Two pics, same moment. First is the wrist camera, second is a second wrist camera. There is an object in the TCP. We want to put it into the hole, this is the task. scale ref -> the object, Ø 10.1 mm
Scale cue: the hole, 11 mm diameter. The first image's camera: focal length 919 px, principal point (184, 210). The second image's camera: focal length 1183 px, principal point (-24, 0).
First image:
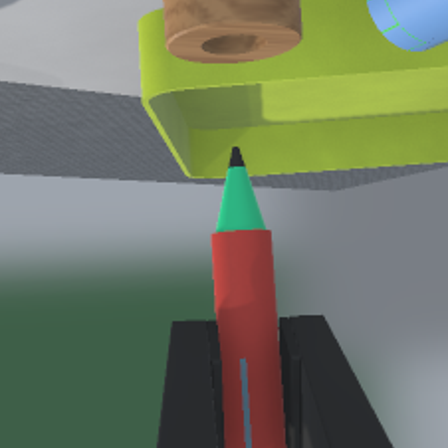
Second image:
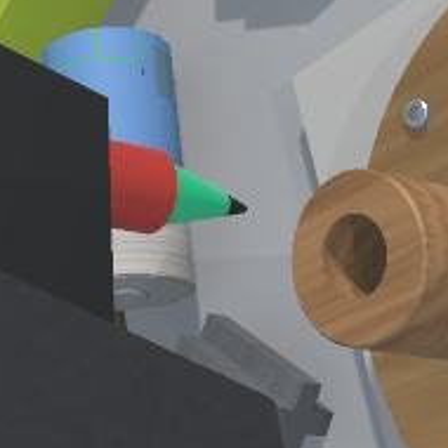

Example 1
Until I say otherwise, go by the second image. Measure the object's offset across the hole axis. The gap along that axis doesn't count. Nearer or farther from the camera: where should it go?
nearer
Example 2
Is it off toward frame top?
Yes
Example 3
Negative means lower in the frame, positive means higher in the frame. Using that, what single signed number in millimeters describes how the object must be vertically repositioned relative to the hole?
-3 mm
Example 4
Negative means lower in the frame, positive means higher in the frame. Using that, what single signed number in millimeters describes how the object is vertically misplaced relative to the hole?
+3 mm
